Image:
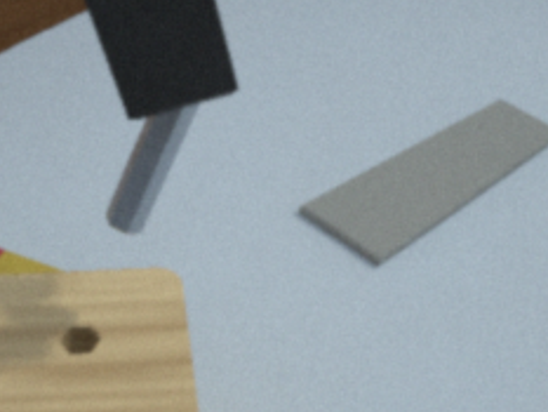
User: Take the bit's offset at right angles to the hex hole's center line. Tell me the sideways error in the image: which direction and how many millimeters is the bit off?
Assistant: Right, 10.0 mm

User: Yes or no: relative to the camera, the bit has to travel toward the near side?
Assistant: Yes

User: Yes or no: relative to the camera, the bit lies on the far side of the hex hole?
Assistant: Yes

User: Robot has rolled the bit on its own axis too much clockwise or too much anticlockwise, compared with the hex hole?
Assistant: clockwise

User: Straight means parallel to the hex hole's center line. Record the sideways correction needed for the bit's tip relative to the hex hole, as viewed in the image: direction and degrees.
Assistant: Right, 24.4°

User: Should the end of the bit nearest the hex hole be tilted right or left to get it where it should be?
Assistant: right

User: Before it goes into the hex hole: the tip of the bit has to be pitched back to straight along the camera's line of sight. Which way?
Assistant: Away from the lens

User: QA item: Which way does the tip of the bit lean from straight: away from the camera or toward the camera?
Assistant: The tip leans 11.2° toward the camera.

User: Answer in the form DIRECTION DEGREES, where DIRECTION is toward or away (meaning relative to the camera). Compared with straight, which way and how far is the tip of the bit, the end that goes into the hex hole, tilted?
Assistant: toward 11.2
